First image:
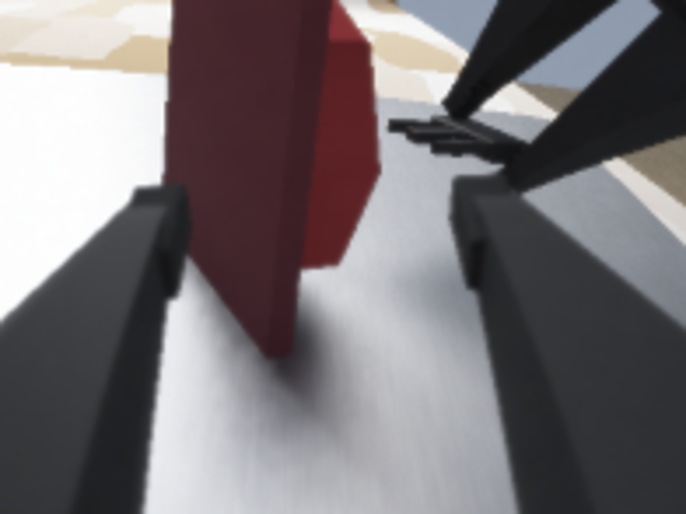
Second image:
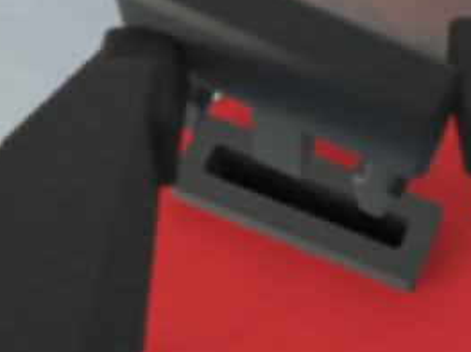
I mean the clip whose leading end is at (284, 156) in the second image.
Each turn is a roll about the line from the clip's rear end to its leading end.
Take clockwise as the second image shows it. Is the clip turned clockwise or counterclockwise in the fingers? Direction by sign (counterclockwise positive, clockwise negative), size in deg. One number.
-27
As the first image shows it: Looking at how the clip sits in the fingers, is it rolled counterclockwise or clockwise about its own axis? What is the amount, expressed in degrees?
27° counterclockwise
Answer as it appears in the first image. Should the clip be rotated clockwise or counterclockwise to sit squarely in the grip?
Clockwise
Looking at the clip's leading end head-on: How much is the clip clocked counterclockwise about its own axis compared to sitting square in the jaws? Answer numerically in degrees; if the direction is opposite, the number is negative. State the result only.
27
